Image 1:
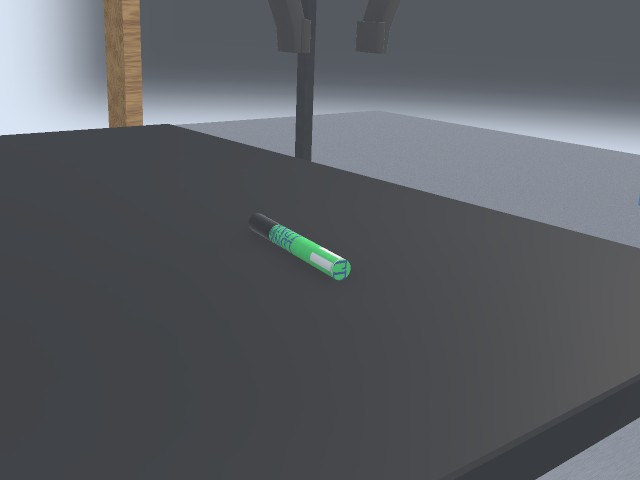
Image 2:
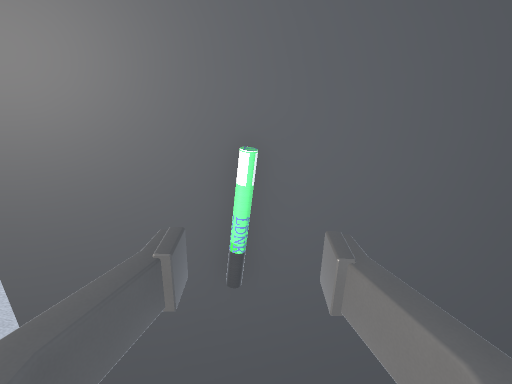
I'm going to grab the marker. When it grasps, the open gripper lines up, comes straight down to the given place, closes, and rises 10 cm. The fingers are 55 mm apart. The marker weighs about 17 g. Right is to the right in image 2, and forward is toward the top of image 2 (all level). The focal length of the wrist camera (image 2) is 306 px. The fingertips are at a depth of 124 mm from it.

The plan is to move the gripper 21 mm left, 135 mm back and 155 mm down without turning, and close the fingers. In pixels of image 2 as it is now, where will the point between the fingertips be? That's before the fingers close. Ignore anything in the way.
(236, 286)

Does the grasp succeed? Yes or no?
Yes

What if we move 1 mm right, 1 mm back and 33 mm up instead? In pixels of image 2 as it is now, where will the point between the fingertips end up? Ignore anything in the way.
(257, 316)

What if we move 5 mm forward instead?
(254, 244)
